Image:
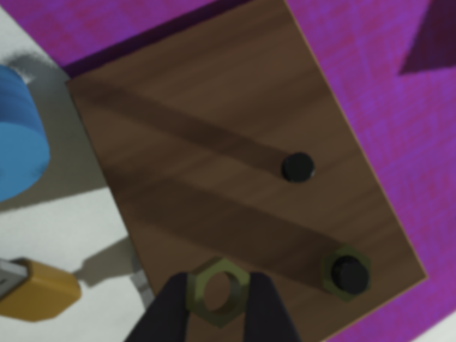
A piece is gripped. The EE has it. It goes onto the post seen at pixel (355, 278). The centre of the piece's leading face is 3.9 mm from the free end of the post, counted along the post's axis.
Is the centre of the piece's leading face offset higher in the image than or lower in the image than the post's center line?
Lower

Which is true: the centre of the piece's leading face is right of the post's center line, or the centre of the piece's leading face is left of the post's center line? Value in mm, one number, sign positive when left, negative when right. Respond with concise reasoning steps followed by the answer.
Leading end at (212, 289), post at (355, 278)
Gap along the axis ≈ 3.9 mm
Pushed straight on, it lands at (212, 285)
Its miss has a component of 142.2 px left
Scale that way ≈ 5.34 px/mm
Offset = 142.2 / 5.34 = 26.6 mm
=> 26.6

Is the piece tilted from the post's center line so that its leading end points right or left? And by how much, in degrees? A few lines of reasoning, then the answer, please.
Leading end at (212, 289)
10 mm back along its center line: (233, 296)
If it were straight, that would be at (210, 299)
The difference has a component of 22.9 px right
At about 6.24 px/mm, that's 22.9 / 6.24 = 3.7 mm
Its rear end leans asin(3.7 / 10) = 22° that way, so its leading end points left
=> Left, 22 degrees

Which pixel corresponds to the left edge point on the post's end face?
(339, 279)

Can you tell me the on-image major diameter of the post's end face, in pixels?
33 px

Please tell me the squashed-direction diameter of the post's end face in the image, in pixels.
30 px

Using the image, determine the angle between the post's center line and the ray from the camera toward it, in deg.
14 degrees

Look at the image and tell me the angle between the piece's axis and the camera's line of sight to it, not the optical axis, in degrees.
21 degrees

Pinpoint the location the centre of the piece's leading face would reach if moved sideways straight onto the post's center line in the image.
(359, 281)
